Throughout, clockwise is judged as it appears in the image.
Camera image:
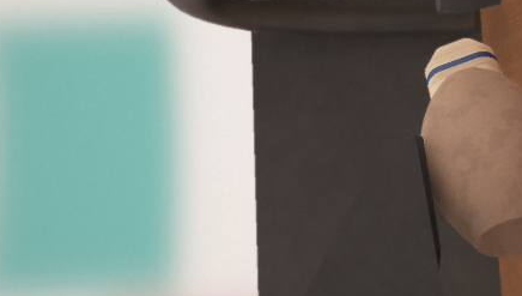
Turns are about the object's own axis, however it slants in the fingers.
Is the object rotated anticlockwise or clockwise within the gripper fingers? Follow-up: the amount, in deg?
21 degrees anticlockwise

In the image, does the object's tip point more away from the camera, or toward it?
Away
